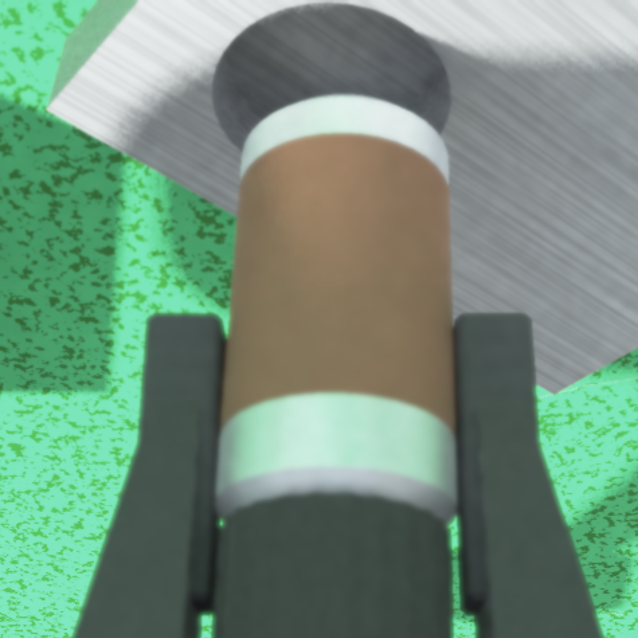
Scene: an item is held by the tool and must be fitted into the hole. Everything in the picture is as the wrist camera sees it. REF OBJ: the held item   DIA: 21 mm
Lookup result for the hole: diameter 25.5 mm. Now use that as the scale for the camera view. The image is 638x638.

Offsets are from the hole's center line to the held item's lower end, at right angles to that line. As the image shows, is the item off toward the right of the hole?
Yes

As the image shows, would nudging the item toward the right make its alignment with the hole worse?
Yes

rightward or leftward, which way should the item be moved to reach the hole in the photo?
leftward

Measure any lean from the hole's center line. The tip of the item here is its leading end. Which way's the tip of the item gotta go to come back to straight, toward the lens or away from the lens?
Away

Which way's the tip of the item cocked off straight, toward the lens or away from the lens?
Toward

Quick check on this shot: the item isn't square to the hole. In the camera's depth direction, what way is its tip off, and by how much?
Toward the camera, 9.0°
